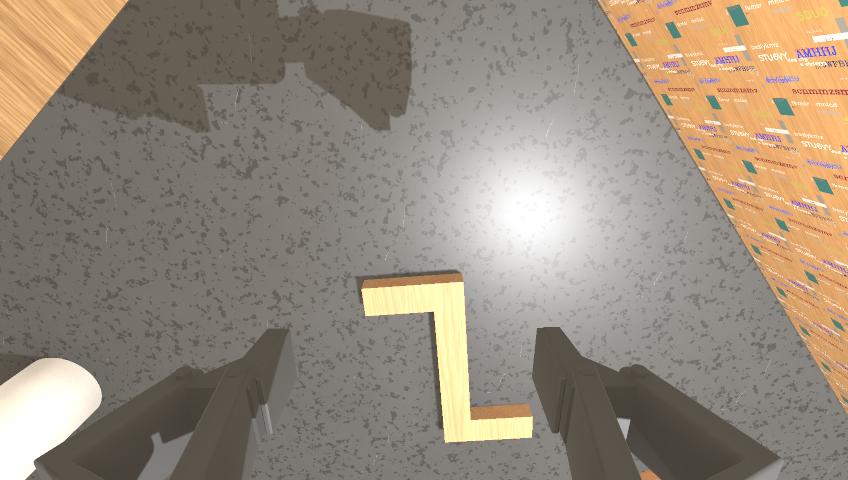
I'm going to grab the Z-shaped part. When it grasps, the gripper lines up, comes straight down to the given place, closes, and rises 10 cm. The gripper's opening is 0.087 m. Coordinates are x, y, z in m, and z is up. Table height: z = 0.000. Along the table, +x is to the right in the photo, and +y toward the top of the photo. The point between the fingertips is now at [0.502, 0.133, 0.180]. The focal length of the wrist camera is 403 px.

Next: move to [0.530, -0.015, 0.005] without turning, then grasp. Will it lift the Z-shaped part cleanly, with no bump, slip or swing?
Yes
